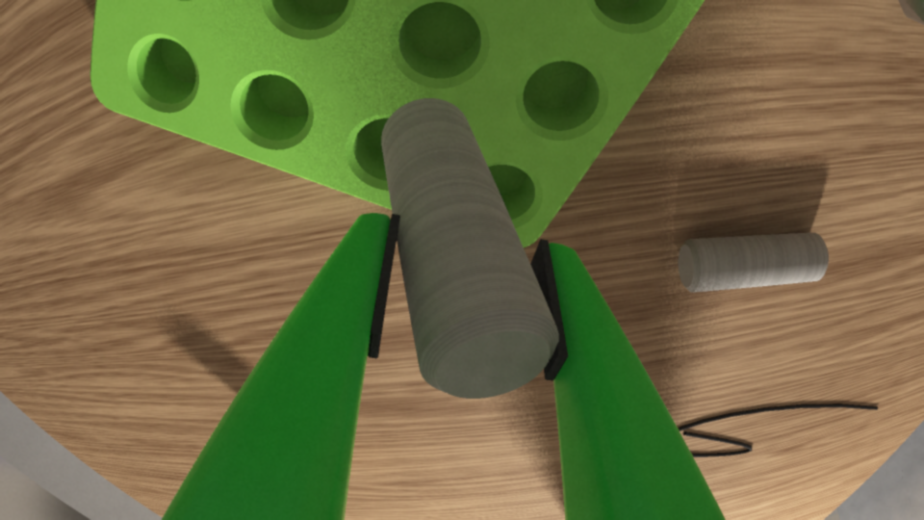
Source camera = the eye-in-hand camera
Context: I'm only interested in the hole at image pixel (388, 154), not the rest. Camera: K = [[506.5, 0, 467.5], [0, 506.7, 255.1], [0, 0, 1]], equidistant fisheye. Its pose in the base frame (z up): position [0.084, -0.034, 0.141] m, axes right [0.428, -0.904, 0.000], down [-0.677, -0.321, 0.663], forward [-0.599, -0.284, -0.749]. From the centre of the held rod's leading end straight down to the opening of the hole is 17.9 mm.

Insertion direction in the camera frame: [0.00, -0.66, 0.75]
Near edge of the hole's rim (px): (394, 122)

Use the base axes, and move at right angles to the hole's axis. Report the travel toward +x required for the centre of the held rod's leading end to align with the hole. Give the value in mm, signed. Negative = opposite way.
-19.2

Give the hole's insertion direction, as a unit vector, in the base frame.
[0.00, 0.00, -1.00]

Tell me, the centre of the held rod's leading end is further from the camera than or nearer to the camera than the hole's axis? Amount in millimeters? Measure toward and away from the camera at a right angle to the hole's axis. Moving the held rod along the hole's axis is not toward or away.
Nearer, 18.1 mm

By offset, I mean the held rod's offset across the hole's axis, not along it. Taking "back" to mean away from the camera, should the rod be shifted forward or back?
back
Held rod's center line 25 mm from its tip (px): (444, 199)

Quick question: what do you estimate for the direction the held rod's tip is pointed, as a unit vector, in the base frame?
[-0.05, 0.21, -0.98]
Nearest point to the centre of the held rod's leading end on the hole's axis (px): (379, 190)
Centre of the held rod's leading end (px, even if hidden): (424, 133)

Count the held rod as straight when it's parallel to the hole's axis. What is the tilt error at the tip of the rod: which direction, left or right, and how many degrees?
Left, 12.5°

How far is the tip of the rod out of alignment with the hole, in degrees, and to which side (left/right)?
12.5 degrees, left
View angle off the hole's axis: 31.2°

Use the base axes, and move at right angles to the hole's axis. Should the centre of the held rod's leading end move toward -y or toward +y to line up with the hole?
+y

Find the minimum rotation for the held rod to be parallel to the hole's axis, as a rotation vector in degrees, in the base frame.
[-12, -3, 0]

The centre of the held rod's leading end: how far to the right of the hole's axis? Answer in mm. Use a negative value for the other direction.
+7.8

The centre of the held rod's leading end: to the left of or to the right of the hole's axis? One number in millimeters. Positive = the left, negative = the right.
-7.8
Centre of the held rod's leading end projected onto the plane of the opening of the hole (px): (429, 101)
